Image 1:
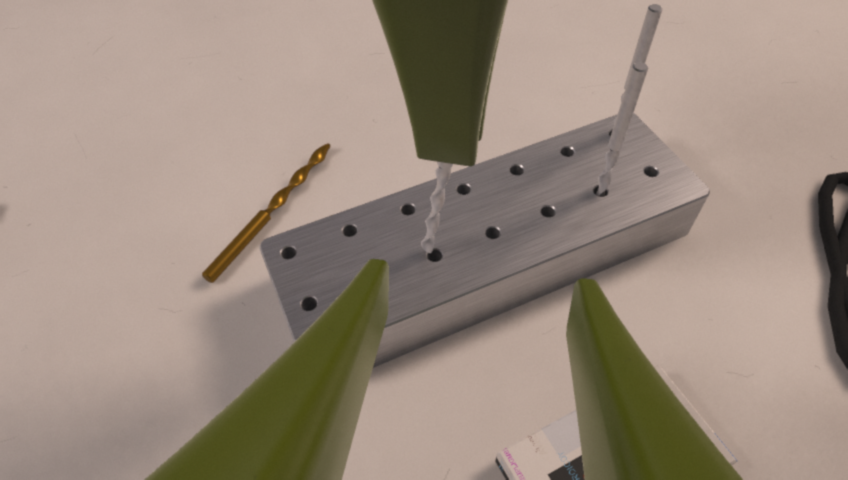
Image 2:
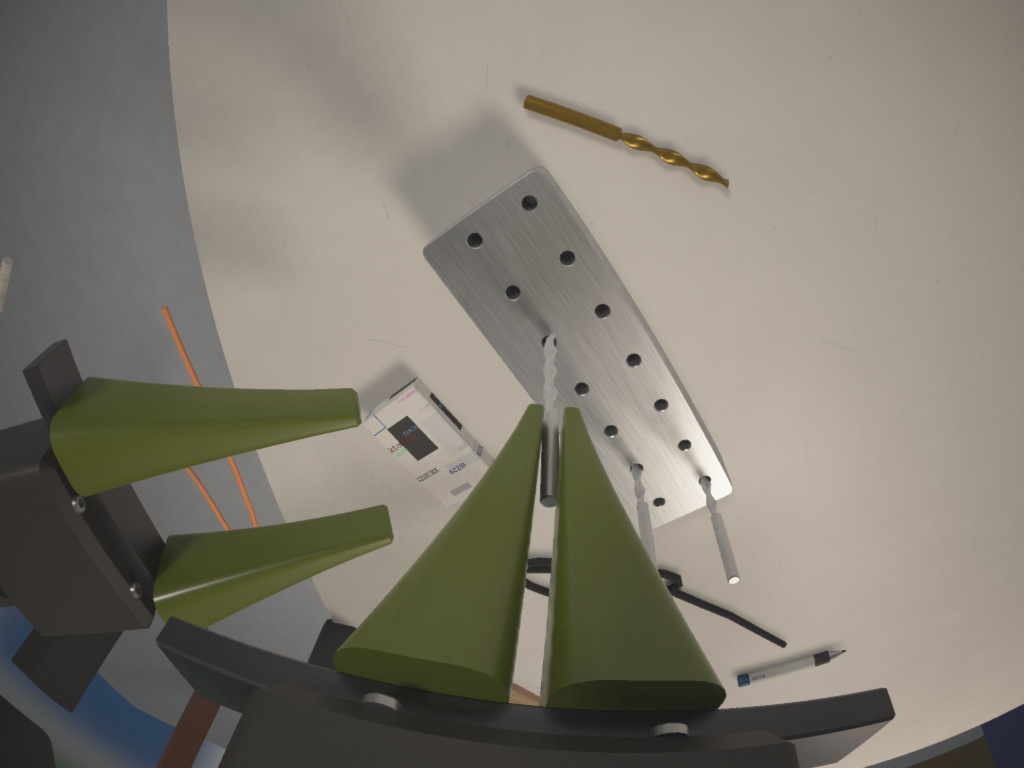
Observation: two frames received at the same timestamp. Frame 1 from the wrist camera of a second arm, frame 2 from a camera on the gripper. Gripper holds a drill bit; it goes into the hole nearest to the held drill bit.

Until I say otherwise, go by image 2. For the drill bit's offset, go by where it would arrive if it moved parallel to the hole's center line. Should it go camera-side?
No.
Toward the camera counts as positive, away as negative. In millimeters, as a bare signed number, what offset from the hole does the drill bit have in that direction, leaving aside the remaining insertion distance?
3
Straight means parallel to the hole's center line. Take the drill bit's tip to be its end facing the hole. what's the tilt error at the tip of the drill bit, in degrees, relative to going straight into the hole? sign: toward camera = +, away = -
+8°
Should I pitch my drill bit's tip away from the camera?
Yes.
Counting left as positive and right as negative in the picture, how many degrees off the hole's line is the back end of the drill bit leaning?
-3°
